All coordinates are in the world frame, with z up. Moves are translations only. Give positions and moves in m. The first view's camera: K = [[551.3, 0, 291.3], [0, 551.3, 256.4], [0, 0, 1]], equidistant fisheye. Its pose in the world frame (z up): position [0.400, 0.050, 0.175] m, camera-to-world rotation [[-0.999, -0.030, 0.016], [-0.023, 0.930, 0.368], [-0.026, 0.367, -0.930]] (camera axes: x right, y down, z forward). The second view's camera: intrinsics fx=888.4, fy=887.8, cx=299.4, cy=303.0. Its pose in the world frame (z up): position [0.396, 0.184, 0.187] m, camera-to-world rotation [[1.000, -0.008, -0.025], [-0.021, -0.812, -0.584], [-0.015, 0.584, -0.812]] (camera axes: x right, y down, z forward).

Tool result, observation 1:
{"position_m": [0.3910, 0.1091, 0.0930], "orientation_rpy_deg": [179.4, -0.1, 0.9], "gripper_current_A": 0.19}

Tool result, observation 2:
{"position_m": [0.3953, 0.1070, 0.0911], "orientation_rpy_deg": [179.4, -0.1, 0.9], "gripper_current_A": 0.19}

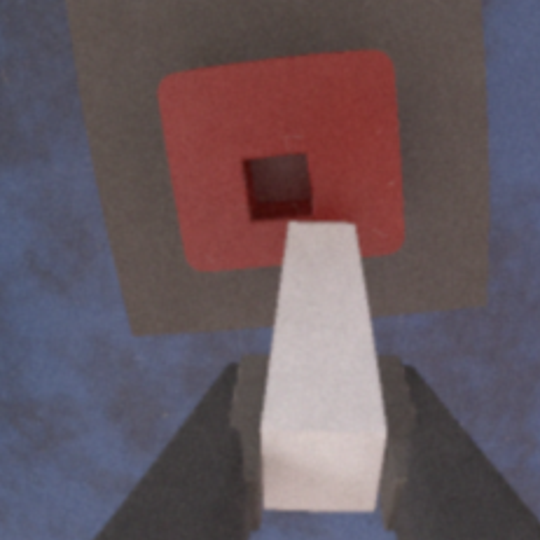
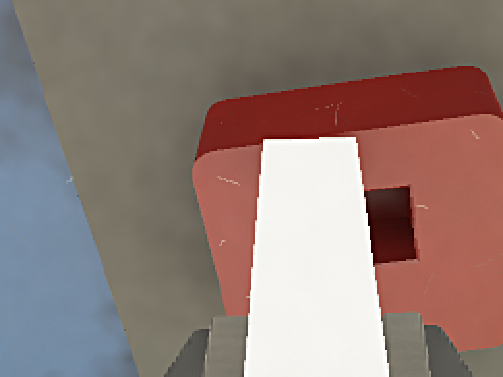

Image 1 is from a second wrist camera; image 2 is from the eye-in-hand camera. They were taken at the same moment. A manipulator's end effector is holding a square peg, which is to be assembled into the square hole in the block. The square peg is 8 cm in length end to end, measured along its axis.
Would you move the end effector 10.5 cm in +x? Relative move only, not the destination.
[0.1050, 0.0000, 0.0000]

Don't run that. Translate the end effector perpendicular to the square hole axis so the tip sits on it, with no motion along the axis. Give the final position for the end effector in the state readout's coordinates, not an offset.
[0.4074, 0.0914, 0.0911]
